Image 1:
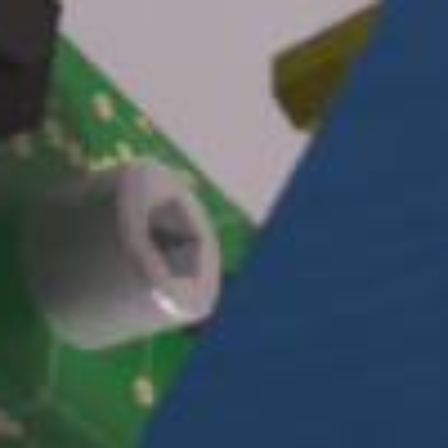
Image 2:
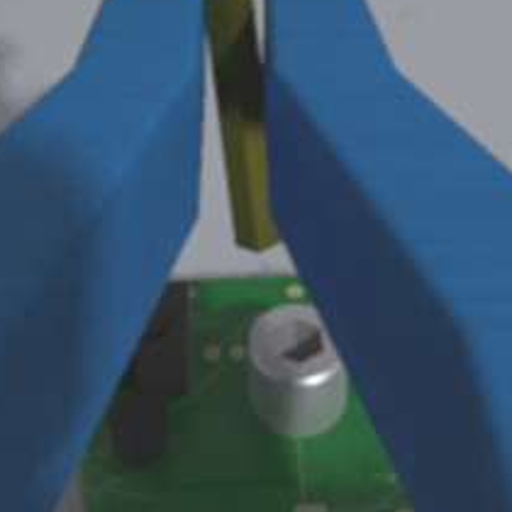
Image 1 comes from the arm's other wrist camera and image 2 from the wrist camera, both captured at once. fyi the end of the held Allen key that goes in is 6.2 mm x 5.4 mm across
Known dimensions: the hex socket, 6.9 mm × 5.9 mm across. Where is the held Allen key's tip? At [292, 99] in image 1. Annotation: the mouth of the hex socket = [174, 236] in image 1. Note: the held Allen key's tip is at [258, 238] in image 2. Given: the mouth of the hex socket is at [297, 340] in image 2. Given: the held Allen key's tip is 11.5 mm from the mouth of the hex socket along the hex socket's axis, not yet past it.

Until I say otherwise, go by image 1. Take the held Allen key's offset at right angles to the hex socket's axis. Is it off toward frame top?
Yes
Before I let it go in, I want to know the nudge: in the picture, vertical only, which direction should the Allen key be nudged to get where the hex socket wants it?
Down
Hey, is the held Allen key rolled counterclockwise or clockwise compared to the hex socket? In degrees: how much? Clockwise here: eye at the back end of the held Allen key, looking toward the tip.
2° clockwise
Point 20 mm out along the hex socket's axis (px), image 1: [446, 139]
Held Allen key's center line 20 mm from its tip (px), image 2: [239, 87]
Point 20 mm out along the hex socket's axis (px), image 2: [297, 201]
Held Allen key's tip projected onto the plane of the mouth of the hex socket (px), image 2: [259, 314]
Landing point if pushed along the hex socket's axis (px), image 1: [142, 154]
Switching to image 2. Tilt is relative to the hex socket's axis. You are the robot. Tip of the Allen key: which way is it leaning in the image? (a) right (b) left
a
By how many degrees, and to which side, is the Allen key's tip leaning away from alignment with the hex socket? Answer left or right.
5 degrees, right
